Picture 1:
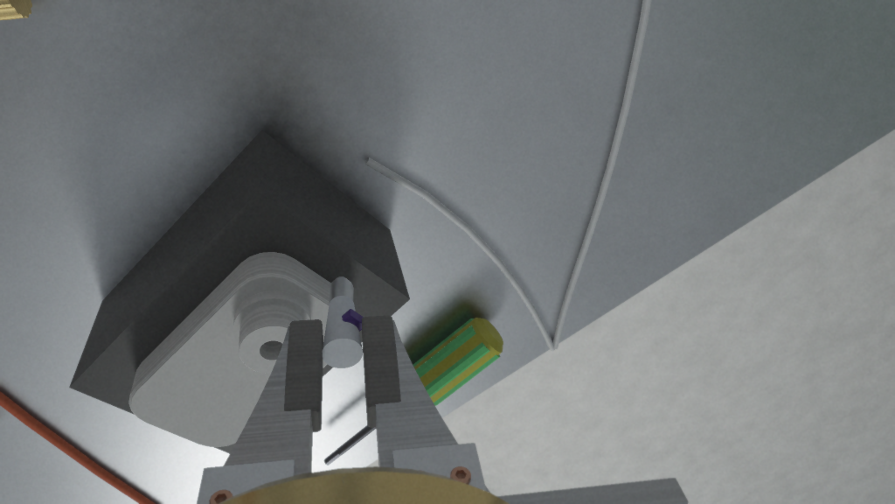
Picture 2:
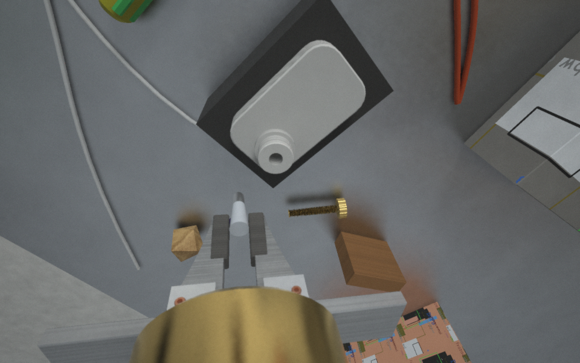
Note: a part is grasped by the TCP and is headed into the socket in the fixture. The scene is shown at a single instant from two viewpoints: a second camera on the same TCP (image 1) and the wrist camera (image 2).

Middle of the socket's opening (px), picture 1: [272, 350]
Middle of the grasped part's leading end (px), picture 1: [341, 281]
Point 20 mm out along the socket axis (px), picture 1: [272, 398]
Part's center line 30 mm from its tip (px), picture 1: [342, 351]
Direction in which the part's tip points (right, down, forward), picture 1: [-0.15, -0.55, 0.82]
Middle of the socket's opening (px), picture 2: [275, 159]
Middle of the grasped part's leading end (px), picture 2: [238, 194]
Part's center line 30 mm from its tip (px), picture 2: [239, 228]
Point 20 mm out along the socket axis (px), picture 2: [277, 178]
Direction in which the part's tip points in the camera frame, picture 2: [-0.15, -0.55, 0.82]
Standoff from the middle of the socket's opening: 0 mm
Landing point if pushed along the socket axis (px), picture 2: [238, 193]
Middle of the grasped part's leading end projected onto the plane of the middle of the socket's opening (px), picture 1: [341, 280]
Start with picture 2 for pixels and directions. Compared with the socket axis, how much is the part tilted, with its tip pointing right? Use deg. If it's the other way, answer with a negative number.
-4
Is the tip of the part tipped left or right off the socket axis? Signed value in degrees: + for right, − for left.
-4
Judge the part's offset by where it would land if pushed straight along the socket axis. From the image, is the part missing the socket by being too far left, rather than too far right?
Yes
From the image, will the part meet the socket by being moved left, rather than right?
No
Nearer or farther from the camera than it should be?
farther
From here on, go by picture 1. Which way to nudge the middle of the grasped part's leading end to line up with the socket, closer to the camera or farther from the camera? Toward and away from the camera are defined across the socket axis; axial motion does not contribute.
Farther
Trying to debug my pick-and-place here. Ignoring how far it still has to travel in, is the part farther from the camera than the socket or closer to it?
Closer
